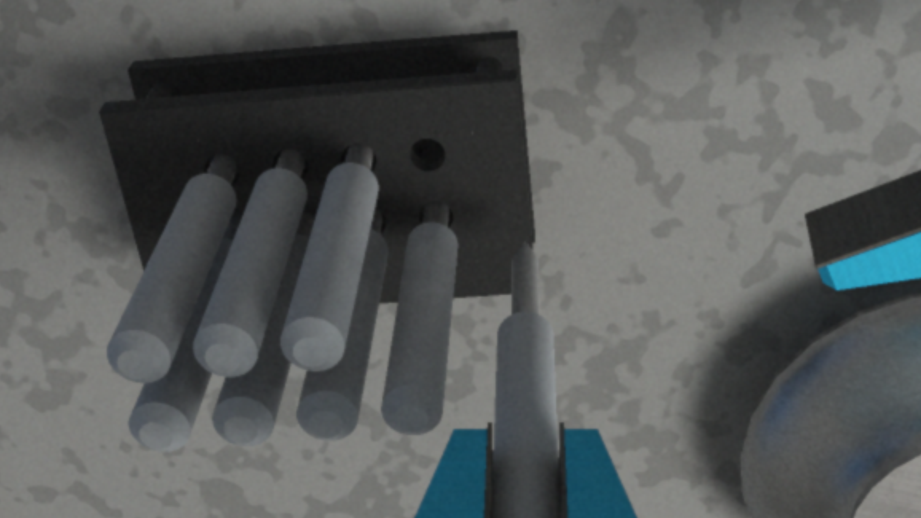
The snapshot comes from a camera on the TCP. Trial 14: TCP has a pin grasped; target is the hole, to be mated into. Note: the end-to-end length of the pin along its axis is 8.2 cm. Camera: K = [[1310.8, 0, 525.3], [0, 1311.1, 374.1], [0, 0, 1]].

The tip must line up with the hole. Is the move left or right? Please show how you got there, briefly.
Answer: Tip at [525, 243], hole at [427, 155]
Gap along the axis ≈ 9.0 mm
Pushed straight in, it lands at [525, 219]
Its miss has a component of 101.7 px right
Scale that way ≈ 5.65 px/mm
Offset = 101.7 / 5.65 = 18.0 mm
Final answer: Left

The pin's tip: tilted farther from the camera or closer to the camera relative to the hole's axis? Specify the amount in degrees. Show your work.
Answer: If it were straight, the pin would be seen about 28° from end-on
It's seen about 28° from end-on
Its tail end leans 28 - 28 = 0°
Final answer: 0 deg

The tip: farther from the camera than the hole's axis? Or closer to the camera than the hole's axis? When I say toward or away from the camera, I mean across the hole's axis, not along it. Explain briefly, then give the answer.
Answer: Tip at [525, 243], hole at [427, 155]
Gap along the axis ≈ 9.0 mm
Pushed straight in, it lands at [525, 219]
Its miss has a component of 57.0 px farther from the camera
Scale that way ≈ 5.13 px/mm
Offset = 57.0 / 5.13 = 11.1 mm
Final answer: Farther

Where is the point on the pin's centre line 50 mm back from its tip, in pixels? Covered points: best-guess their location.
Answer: [525, 408]

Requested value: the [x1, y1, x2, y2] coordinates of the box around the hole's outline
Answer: [409, 138, 445, 171]

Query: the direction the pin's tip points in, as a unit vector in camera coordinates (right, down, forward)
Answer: [0.00, -0.55, 0.83]

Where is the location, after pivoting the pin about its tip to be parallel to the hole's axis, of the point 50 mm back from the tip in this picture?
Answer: [524, 409]
